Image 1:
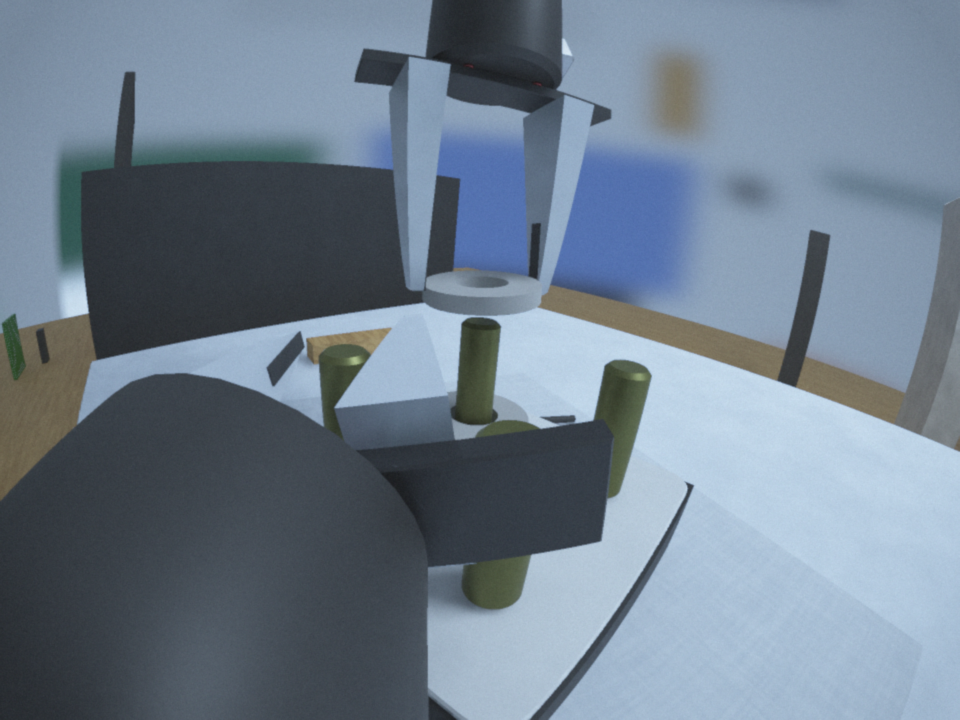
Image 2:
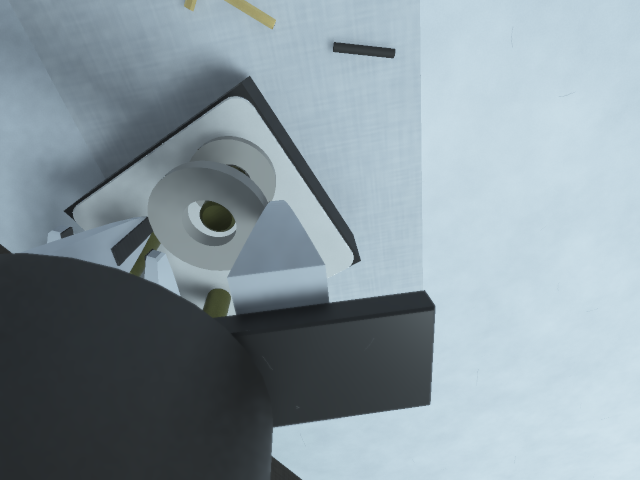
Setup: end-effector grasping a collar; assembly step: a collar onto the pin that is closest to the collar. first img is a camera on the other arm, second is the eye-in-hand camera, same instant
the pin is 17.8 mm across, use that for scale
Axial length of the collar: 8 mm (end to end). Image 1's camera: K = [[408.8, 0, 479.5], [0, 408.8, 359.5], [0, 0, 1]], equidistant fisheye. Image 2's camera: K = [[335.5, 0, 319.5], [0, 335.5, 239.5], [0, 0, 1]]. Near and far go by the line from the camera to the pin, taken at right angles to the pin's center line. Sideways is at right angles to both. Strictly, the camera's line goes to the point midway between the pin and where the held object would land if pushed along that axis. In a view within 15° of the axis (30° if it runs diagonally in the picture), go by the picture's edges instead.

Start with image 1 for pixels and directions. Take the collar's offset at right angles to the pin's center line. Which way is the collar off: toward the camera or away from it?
Away from the camera, 6.2 mm.

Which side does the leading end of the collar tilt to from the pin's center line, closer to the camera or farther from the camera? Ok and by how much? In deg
Farther, 4°

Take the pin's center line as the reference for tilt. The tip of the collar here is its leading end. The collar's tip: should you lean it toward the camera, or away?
toward

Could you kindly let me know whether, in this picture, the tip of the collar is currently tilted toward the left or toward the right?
The tip is tilted toward the right.

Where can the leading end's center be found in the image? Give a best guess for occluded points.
(481, 298)

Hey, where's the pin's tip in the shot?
(481, 320)

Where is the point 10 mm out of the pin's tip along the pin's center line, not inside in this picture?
(483, 298)

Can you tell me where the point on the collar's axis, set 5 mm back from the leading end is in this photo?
(482, 287)

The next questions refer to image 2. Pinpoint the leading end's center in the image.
(214, 215)

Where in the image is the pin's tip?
(217, 218)

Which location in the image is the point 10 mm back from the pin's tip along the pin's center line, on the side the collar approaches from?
(213, 228)

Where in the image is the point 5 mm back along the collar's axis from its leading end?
(211, 221)

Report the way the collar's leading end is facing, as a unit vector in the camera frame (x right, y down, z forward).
[0.01, -0.56, 0.83]

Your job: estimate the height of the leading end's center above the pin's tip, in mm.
8.8 mm

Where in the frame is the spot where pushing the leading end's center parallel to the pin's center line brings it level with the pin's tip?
(217, 207)

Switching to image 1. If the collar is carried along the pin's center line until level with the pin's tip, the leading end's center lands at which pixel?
(480, 317)

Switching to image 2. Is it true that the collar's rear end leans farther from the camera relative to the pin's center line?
Yes

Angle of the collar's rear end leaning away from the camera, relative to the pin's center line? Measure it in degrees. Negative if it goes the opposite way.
4
